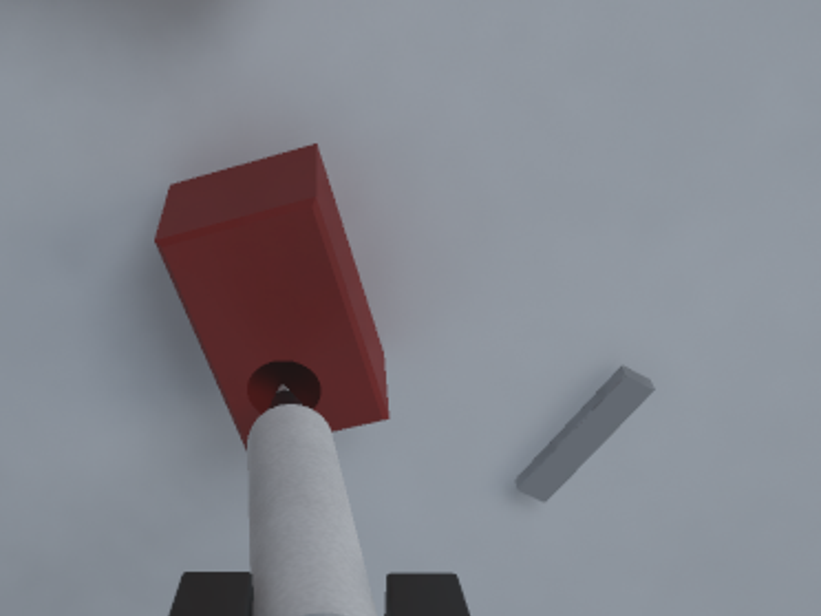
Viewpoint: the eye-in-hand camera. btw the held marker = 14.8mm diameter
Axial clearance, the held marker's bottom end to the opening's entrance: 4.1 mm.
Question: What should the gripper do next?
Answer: Swing the held marker's tail end 3° left and 19° away from the camera, pivoting on its leading end. Move the held marker 3.6 mm away from the camera. Then push it straight in.
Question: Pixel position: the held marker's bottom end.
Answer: (282, 388)
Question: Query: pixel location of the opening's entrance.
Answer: (284, 390)
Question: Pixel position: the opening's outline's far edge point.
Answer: (282, 419)
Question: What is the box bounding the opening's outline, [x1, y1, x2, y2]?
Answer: [246, 360, 321, 419]
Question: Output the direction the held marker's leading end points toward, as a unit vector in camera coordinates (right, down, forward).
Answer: [-0.05, -0.27, 0.96]
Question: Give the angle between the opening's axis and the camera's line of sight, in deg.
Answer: 37
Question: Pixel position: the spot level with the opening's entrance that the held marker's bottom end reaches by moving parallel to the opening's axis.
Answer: (283, 376)
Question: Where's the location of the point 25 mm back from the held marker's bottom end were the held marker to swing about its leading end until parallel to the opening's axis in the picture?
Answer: (278, 471)
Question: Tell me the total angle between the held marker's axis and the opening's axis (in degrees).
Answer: 19
